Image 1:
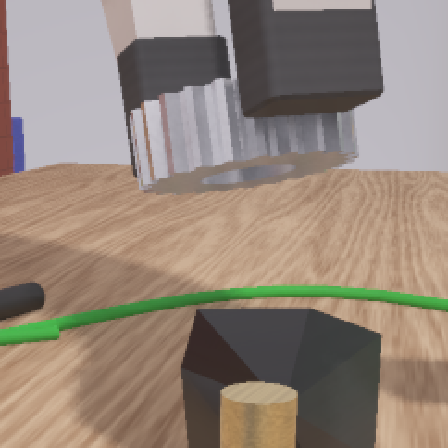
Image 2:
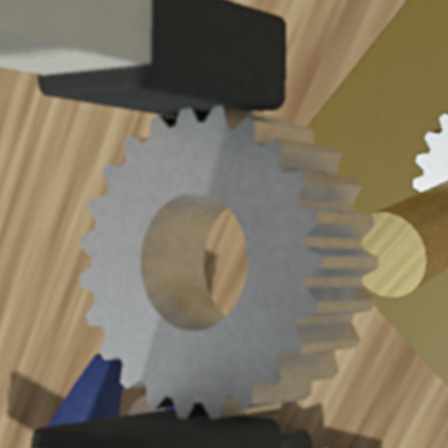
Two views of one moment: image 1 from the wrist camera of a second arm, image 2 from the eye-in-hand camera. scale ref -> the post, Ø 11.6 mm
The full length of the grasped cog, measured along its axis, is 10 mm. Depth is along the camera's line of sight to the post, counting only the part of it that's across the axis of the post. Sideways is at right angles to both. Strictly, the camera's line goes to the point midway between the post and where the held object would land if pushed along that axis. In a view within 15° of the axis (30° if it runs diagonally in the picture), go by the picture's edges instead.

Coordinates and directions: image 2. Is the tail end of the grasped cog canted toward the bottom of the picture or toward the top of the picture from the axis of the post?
Up

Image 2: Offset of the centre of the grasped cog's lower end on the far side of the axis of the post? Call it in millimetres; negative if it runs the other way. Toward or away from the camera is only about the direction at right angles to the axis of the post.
-3.2

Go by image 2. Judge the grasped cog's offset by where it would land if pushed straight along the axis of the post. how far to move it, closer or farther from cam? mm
farther, 3.2 mm
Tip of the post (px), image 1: (259, 392)
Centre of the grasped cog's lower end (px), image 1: (248, 174)
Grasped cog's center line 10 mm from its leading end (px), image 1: (239, 104)
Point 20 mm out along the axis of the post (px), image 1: (263, 259)
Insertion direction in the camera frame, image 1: [-0.01, 0.93, 0.36]
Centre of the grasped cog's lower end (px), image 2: (253, 262)
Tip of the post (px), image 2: (386, 255)
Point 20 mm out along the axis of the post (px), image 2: (309, 296)
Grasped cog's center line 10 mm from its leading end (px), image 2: (194, 261)
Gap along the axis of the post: 31.2 mm
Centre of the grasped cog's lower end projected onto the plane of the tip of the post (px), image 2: (384, 203)
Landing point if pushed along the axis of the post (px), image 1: (242, 380)
